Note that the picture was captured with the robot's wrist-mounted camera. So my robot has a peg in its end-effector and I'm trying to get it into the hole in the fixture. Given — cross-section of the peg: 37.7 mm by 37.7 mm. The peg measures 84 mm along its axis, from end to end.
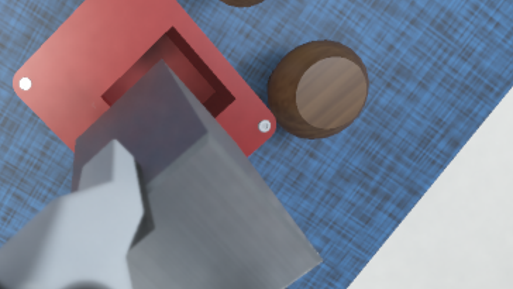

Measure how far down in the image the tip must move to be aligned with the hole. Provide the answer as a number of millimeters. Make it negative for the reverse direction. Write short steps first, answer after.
Tip at [155, 140], hole at [168, 97]
Gap along the axis ≈ 41.3 mm
Pushed straight in, it lands at [143, 124]
Its miss has a component of 26.2 px down in the image
Scale that way ≈ 2.55 px/mm
Offset = 26.2 / 2.55 = 10.3 mm
So: -10.3
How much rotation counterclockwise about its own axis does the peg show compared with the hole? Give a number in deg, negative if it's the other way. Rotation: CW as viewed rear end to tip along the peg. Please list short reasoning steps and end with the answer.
Across its tip, its midline runs from [116, 174] to [196, 103]
Matched to the hole, that would run from [116, 174] to [196, 103]
So it's rolled about 0°
So: 0
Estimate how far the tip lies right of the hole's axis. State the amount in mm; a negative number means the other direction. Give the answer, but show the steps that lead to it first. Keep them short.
Tip at [155, 140], hole at [168, 97]
Gap along the axis ≈ 41.3 mm
Pushed straight in, it lands at [143, 124]
Its miss has a component of 24.0 px left
Scale that way ≈ 2.5 px/mm
Offset = 24.0 / 2.5 = 9.6 mm
So: -9.6
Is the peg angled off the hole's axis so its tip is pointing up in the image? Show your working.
Tip at [155, 140]
50 mm back along its center line: [174, 197]
If it were straight, that would be at [178, 171]
The difference has a component of 26.4 px down in the image
At about 3.85 px/mm, that's 26.4 / 3.85 = 6.9 mm
Its rear end leans asin(6.9 / 50) = 8° that way, so its tip points up in the image
So: Yes
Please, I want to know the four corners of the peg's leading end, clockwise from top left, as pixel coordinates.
[80, 138], [160, 63], [230, 141], [150, 208]
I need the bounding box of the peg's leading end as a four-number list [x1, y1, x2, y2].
[80, 63, 230, 208]
